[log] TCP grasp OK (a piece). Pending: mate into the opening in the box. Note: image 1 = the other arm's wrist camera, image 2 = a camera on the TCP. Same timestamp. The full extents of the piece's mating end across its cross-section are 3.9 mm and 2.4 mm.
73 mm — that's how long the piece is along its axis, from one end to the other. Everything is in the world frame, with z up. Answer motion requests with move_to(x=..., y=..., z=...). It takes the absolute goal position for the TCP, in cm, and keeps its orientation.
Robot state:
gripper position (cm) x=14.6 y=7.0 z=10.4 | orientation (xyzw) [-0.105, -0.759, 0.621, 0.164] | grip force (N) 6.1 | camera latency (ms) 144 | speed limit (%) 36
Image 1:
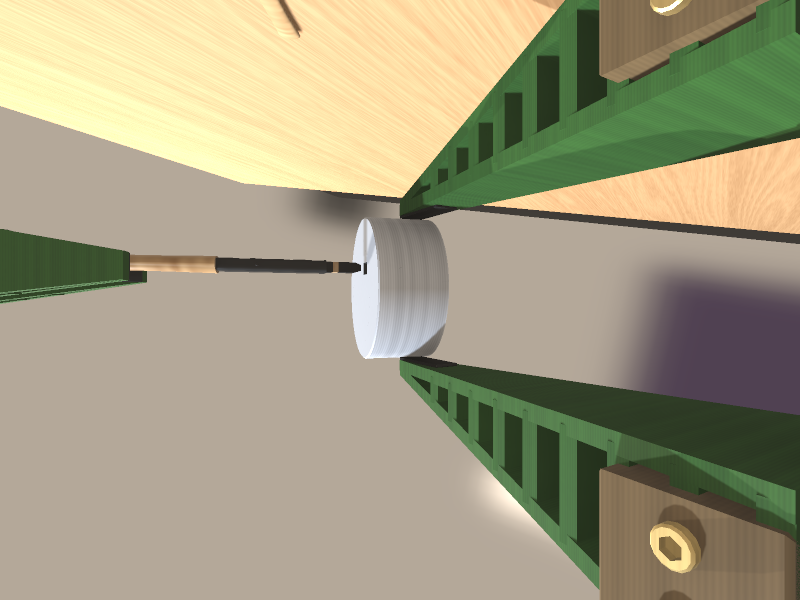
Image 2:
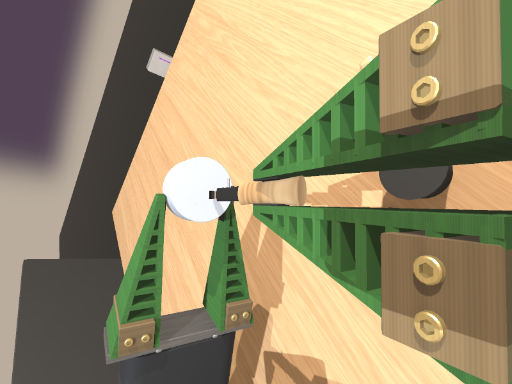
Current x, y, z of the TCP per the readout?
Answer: x=14.6 y=7.0 z=10.4
